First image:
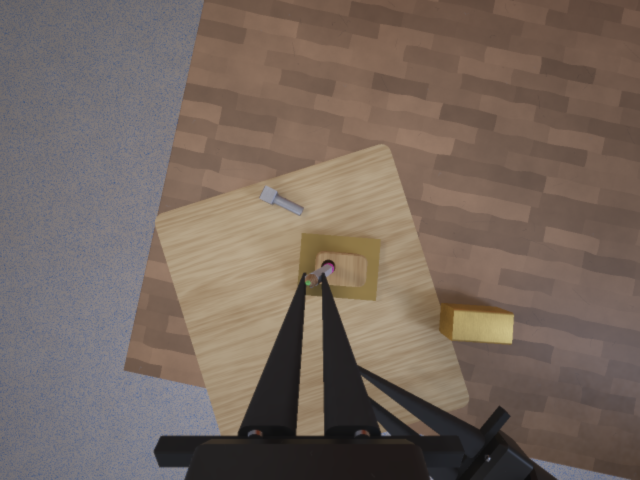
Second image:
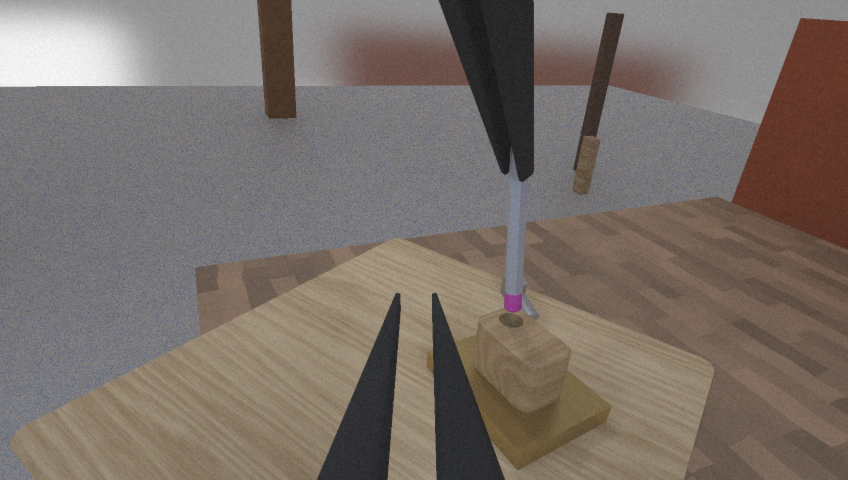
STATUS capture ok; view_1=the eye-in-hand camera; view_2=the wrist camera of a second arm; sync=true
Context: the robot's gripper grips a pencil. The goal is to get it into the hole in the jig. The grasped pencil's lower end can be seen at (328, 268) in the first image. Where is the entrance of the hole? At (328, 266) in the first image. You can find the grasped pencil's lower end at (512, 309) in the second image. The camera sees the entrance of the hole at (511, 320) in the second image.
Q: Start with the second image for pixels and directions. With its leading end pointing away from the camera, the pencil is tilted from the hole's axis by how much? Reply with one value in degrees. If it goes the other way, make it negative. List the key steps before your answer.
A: Leading end at (512, 309)
50 mm back along its center line: (516, 224)
If it were straight, that would be at (527, 229)
The difference has a component of 3.8 px away from the camera
At about 0.76 px/mm, that's 3.8 / 0.76 = 5.0 mm
Its back end leans asin(5.0 / 50) = 6° that way, so its leading end points toward the camera
=> -6
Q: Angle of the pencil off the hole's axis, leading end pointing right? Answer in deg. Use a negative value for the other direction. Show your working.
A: Leading end at (512, 309)
50 mm back along its center line: (516, 224)
If it were straight, that would be at (527, 229)
The difference has a component of 11.5 px left
At about 1.94 px/mm, that's 11.5 / 1.94 = 5.9 mm
Its back end leans asin(5.9 / 50) = 7° that way, so its leading end points right
=> 7
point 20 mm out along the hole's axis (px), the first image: (329, 268)
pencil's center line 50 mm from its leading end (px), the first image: (321, 273)
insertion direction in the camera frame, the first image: [0.00, 0.01, 1.00]
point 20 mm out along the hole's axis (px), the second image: (516, 290)
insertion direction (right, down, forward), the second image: [-0.07, 0.89, 0.45]
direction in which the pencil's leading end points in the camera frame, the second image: [0.02, 0.94, 0.33]
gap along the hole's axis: 8.1 mm
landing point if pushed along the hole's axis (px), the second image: (510, 320)
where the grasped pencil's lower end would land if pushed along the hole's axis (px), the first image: (328, 267)
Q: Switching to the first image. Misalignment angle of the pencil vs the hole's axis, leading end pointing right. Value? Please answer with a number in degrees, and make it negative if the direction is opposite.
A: 9
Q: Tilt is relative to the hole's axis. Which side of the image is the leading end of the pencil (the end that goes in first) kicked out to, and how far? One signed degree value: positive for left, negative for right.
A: -9°
